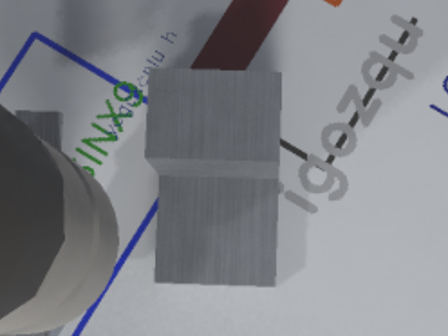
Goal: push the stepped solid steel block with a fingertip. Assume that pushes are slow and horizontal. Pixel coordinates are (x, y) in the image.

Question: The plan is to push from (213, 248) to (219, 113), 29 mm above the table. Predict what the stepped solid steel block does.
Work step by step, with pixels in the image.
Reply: In the image, it goes mostly up.
The center of mass is at (218, 152).
The push's line passes through the center of mass.
Pushing up, through the center of mass, slides it with almost no turn.
Answer: It slides along with almost no turn.
